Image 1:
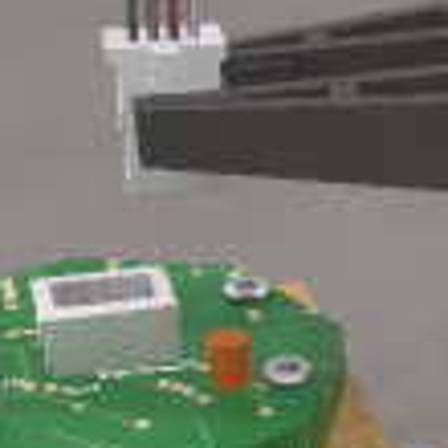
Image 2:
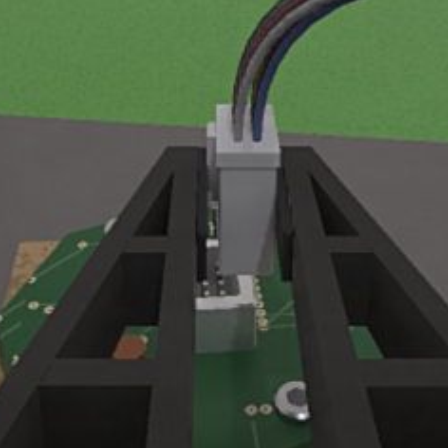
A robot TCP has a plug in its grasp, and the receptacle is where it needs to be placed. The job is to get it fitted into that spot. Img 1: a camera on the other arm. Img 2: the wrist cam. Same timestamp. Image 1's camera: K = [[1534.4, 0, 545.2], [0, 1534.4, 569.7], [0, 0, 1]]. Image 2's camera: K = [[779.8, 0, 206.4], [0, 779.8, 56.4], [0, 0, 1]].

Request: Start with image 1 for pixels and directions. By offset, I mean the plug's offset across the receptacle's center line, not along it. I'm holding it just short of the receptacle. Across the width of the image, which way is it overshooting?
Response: To the right.
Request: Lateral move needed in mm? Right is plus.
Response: -11 mm
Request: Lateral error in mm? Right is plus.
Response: 11 mm
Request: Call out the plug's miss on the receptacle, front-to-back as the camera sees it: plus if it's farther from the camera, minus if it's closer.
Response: +5 mm
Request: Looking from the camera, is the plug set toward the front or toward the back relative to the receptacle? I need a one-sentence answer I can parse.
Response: It is set toward the back.
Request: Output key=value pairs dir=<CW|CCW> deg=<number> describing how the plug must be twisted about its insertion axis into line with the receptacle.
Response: dir=CCW deg=4.7
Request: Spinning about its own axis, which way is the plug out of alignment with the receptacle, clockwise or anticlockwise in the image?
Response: It's out clockwise.
